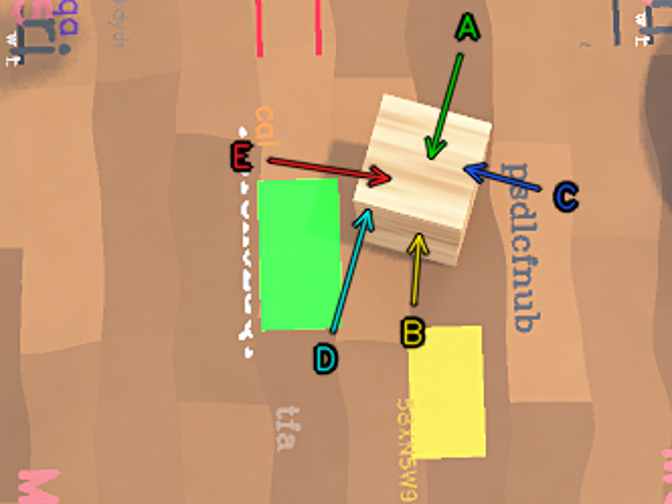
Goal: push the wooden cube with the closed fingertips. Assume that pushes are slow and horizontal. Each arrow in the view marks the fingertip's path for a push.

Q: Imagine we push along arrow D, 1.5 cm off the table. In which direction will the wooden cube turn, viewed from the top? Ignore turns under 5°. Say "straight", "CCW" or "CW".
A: CW
